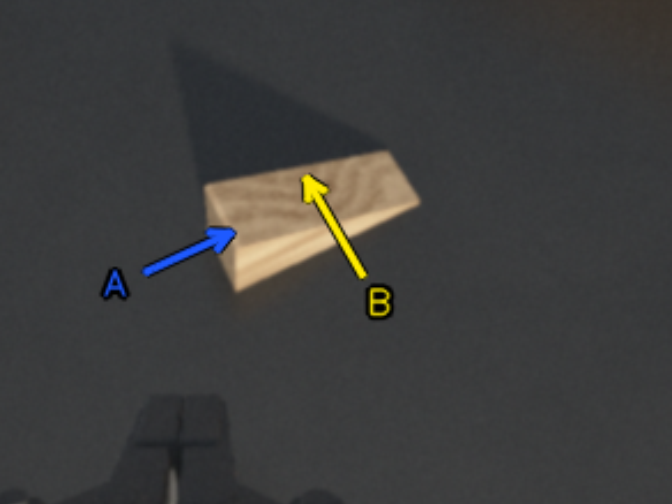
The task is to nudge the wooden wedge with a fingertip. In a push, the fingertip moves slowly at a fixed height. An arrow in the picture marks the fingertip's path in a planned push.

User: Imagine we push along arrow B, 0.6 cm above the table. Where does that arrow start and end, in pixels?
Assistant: From [362, 275] to [307, 179]

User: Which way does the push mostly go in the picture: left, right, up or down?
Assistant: up

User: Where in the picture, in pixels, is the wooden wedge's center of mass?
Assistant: [290, 216]

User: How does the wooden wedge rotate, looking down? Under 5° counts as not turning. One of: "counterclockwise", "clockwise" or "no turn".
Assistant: counterclockwise
